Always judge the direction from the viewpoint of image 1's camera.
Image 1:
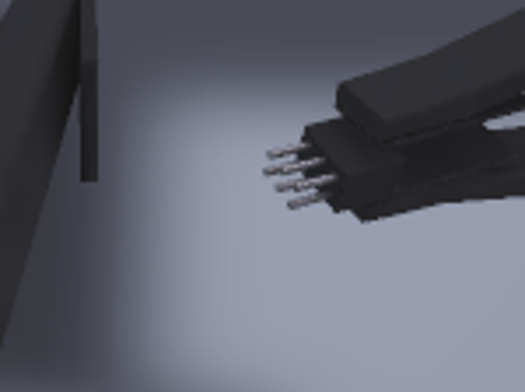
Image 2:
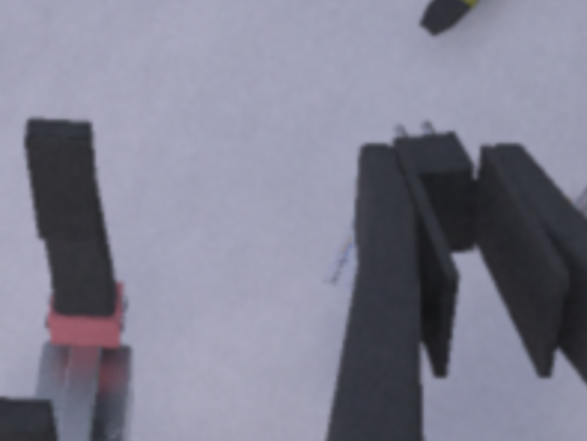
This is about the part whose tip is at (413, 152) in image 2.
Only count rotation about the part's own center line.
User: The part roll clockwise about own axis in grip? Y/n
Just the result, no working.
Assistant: yes
